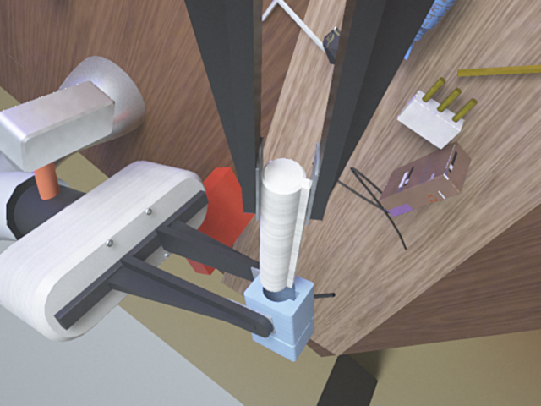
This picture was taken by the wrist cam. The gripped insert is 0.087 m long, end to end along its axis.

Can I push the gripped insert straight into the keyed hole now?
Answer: Not yet. Swing the gripped insert's rear end 4.6° left and 18.3° to the far side, pivoting on its leading end. Twist it 10.0° clockwise, as seen from its rear end. Shift the gripped insert 1.6 mm right and 1.3 mm to the near side. Then push it straight in.
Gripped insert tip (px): x=274, y=278
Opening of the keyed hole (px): x=278, y=288
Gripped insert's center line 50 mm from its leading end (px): x=278, y=229
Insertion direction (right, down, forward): [0.09, 0.77, 0.63]
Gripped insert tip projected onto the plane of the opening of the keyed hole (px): x=275, y=287
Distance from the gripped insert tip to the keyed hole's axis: 2.1 mm
